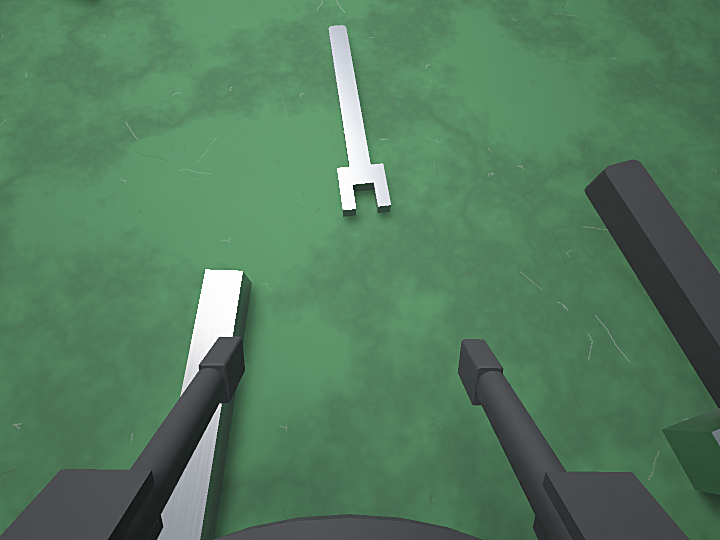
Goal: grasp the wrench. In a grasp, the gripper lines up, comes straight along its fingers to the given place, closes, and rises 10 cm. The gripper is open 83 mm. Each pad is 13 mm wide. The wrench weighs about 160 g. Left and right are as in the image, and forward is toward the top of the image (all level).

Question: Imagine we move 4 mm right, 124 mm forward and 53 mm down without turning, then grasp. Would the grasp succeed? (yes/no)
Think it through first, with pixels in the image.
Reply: Open fingertips: (295, 169) and (424, 172)
Their height above the table: 10 mm
Way in: clear.
The fingers overlap it by 3 mm from their tips.
Width at the pads: 30 mm
Once gripped, the pads press on it about 5° from head-on.
Weight: about 160 g
Center of mass: (351, 118)
The pads can hold that.
Answer: yes

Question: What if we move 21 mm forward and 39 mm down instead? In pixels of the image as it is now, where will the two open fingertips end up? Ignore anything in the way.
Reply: (270, 323) and (434, 325)

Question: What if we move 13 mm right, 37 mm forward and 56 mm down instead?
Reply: (301, 302) and (447, 304)

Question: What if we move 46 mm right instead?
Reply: (363, 354) and (575, 357)

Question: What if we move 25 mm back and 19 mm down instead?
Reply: (249, 423) and (452, 424)

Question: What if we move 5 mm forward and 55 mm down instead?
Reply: (273, 360) and (430, 361)

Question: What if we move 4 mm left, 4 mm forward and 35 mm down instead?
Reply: (256, 357) and (430, 359)

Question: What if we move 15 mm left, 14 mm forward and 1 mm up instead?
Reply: (208, 317) and (418, 319)
